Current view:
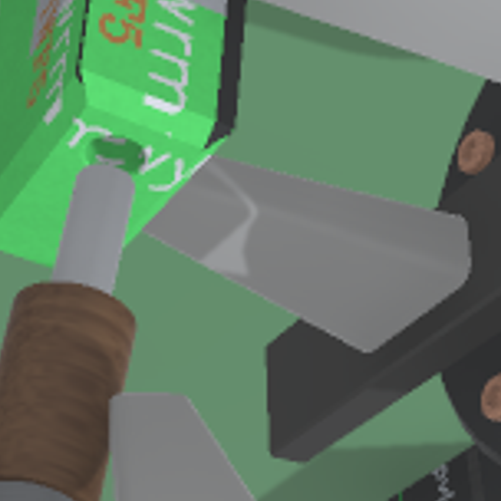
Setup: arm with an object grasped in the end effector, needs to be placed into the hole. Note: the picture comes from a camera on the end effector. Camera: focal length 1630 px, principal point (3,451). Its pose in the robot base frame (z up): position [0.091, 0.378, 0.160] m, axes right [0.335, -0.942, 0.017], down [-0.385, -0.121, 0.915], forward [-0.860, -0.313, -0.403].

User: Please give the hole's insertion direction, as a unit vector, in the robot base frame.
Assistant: [0.00, -0.16, -0.99]

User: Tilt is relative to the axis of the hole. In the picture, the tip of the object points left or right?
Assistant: right

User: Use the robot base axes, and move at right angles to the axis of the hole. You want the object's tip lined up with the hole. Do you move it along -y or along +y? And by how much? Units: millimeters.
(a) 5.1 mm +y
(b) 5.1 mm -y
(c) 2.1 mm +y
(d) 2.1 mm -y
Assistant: d

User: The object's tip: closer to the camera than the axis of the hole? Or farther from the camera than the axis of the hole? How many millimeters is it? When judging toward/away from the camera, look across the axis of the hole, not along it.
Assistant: closer, 5.4 mm

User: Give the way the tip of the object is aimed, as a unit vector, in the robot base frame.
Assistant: [0.03, -0.23, -0.97]

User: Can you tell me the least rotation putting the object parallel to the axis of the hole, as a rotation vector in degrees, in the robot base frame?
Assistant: [4, 2, 0]
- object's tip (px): (105,181)
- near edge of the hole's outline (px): (116,138)
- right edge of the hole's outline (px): (145,161)
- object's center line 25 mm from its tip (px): (40,461)
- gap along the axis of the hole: 6.6 mm
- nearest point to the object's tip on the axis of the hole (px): (105,222)
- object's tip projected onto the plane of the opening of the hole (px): (114,115)
